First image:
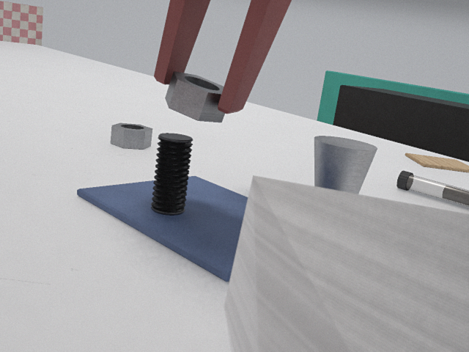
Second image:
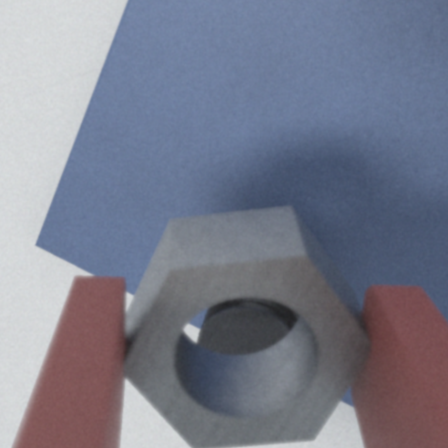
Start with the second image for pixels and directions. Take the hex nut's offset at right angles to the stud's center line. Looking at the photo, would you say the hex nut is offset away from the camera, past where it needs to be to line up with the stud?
No
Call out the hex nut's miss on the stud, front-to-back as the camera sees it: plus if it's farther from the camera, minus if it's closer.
-14.2 mm
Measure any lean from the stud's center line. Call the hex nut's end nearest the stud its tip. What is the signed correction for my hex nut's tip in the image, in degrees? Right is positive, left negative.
13°
